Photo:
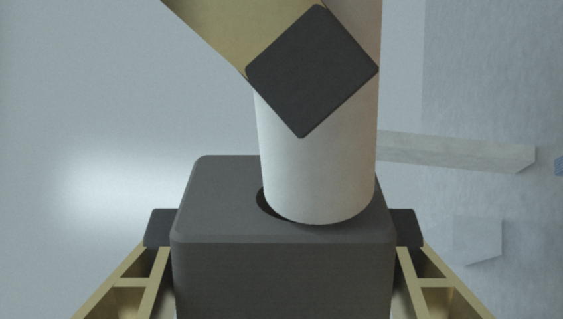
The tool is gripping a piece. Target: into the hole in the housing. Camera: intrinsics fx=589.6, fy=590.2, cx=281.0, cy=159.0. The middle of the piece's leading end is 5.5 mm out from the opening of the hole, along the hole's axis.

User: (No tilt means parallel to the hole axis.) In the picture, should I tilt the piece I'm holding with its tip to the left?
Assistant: Yes
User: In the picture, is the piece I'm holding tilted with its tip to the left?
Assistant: No
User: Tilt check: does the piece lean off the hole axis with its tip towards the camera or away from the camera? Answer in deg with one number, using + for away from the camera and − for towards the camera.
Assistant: 15
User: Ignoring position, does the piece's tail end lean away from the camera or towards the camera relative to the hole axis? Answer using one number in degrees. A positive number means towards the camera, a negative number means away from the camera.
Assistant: 15
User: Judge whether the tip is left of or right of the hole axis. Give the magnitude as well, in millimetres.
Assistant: Right, 2.0 mm
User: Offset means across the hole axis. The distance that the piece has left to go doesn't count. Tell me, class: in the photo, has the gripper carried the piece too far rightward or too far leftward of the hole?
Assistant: It has carried it too far rightward.
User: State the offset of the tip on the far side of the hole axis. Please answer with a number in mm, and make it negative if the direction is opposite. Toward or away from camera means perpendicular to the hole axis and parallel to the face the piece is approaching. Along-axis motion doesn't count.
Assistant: -4.7
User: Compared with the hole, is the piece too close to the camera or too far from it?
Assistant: Too close
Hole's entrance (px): [310, 197]
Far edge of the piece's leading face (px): [318, 152]
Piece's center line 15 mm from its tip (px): [317, 134]
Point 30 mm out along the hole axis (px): [312, 80]
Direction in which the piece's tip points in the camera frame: [0.06, 0.79, 0.61]
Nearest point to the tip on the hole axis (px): [310, 177]
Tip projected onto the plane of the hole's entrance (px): [318, 206]
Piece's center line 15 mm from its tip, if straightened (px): [320, 126]
